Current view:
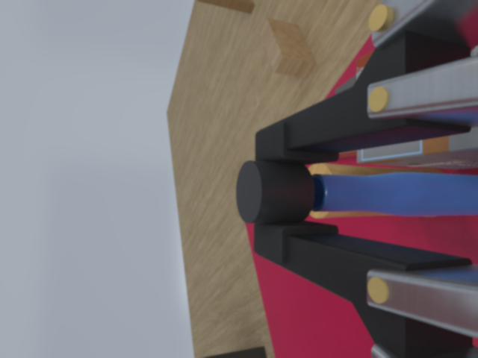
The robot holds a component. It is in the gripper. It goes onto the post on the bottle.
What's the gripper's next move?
It's lined up and straight, so slide it straight on.
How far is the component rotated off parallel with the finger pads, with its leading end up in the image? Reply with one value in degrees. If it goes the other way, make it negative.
0
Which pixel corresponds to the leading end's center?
(298, 192)
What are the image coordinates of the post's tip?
(314, 192)
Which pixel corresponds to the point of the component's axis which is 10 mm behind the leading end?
(271, 192)
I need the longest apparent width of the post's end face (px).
38
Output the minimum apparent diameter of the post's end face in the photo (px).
22
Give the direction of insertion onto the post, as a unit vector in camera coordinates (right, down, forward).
[0.92, 0.03, 0.40]
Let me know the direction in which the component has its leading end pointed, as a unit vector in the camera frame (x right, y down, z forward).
[0.92, 0.03, 0.40]
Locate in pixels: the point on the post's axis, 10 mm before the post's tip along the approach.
(289, 192)
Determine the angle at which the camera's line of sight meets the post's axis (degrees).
55
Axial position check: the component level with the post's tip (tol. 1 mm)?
No
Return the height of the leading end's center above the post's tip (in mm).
6.6
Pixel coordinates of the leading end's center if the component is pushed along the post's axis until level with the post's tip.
(314, 192)
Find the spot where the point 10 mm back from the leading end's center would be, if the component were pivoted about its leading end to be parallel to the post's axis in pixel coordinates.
(271, 192)
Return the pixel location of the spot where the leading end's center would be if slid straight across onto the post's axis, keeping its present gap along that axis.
(297, 192)
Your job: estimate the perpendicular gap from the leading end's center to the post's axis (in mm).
0.1
